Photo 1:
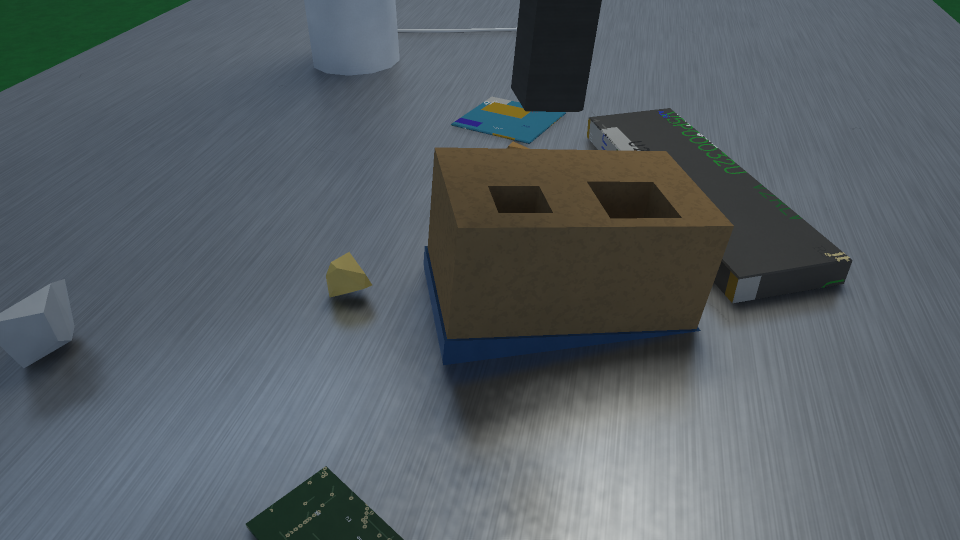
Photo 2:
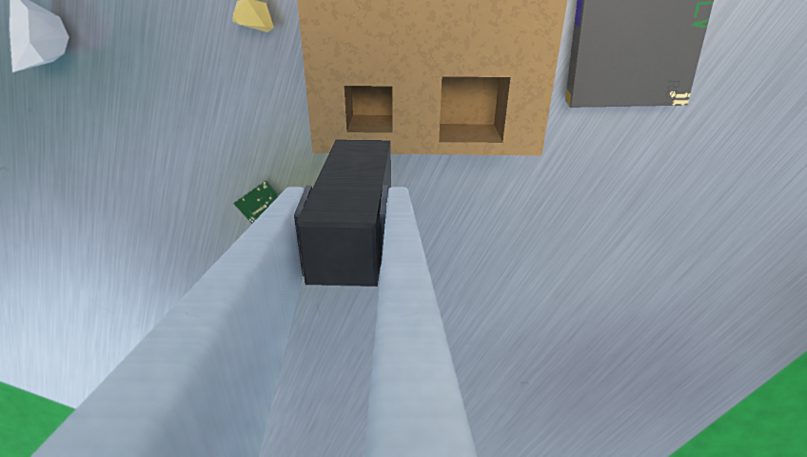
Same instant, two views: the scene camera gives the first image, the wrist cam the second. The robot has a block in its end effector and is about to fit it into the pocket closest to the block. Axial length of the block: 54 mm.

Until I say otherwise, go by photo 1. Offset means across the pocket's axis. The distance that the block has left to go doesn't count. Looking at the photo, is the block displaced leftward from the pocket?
No

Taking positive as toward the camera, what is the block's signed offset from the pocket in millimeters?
+6 mm

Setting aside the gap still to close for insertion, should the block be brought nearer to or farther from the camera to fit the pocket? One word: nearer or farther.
farther

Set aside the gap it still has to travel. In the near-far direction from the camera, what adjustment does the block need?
Move it farther from the camera.
